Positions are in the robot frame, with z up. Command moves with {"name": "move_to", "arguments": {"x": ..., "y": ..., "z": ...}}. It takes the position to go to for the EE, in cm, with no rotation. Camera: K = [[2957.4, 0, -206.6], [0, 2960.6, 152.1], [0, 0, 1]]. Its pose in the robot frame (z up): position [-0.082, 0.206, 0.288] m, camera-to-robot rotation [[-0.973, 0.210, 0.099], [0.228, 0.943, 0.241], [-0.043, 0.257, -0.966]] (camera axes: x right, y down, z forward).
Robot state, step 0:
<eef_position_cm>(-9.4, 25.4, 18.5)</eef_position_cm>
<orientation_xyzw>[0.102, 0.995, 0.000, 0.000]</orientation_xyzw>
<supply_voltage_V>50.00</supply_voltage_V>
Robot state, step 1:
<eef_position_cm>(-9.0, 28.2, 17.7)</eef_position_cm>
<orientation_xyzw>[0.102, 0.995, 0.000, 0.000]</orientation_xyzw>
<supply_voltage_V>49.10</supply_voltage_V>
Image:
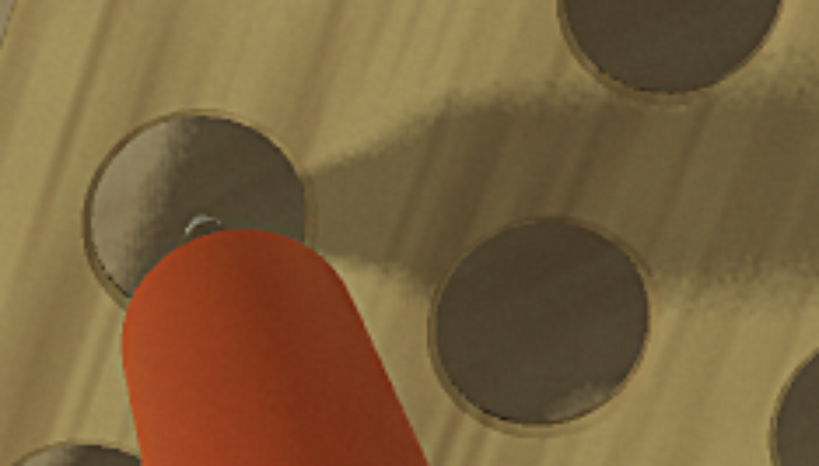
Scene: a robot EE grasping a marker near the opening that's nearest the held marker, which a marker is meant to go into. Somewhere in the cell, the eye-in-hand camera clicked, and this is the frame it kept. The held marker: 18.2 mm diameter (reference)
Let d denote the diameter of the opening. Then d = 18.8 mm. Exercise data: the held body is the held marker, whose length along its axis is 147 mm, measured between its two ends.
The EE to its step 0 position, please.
{"name": "move_to", "arguments": {"x": -9.4, "y": 25.4, "z": 18.5}}

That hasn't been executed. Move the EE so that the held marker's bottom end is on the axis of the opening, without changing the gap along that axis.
{"name": "move_to", "arguments": {"x": -9.0, "y": 28.2, "z": 17.7}}

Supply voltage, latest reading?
49.10 V
